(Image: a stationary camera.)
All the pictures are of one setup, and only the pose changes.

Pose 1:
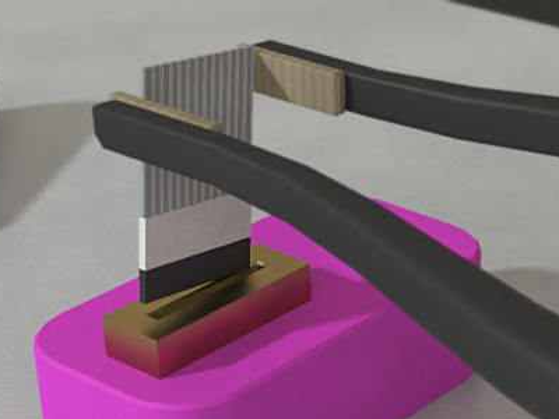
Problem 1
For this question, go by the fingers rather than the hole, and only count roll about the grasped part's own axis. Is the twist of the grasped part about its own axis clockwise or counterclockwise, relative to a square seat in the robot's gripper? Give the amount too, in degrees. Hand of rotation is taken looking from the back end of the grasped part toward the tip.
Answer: 0 degrees

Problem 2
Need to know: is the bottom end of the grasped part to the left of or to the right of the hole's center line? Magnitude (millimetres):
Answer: Left, 1.4 mm

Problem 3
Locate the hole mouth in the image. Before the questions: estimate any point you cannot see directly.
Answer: (208, 289)

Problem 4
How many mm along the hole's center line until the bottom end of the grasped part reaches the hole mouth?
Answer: 1.2 mm

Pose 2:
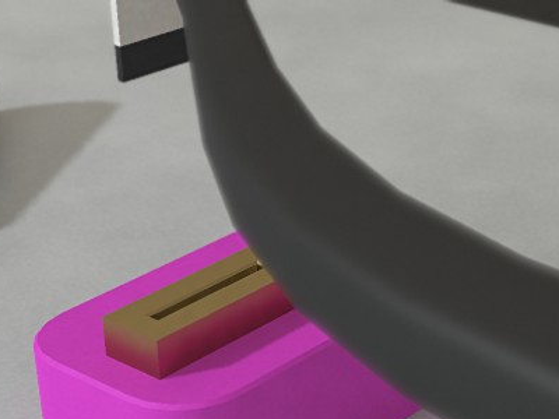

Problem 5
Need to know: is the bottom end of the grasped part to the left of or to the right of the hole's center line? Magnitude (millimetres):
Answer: Left, 1.0 mm

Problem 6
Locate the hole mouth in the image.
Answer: (208, 289)

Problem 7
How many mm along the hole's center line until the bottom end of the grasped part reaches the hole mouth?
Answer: 27.1 mm
